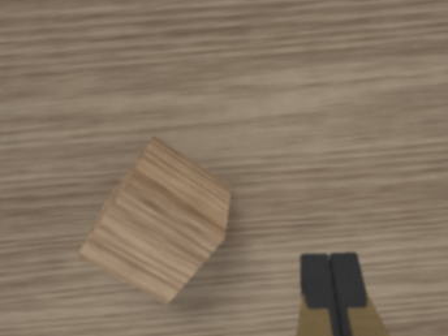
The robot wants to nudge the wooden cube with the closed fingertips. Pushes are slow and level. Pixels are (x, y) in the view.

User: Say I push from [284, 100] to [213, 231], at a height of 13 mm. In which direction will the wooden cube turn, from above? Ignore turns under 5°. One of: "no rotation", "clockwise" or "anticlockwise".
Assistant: clockwise
